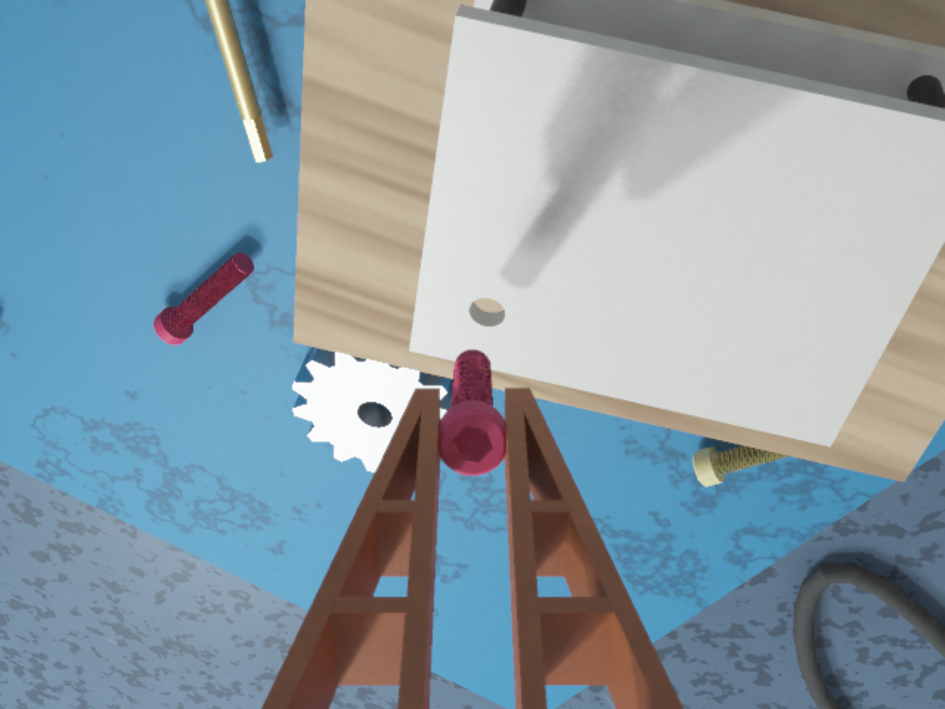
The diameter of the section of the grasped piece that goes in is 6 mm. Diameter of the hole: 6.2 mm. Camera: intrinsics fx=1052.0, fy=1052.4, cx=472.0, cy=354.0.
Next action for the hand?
Swing the grasped piece's tail end 4° left and 26° to the far side, pivoting on its leading end. Then slide it straight in.

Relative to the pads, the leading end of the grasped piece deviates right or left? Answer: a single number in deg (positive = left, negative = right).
0

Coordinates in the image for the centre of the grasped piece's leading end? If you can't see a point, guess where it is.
(472, 366)

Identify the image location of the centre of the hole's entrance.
(487, 312)

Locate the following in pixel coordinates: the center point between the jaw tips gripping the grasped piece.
(472, 416)

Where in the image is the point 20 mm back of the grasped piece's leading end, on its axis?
(472, 408)

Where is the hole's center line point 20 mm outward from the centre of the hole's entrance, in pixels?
(466, 392)

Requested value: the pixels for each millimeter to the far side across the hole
4.5

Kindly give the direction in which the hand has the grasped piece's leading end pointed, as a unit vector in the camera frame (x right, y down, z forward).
[0.00, -0.29, 0.96]

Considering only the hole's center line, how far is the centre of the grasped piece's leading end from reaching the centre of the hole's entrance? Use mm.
13.7 mm

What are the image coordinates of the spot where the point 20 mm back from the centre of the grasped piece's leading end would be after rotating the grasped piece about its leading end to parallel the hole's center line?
(448, 456)
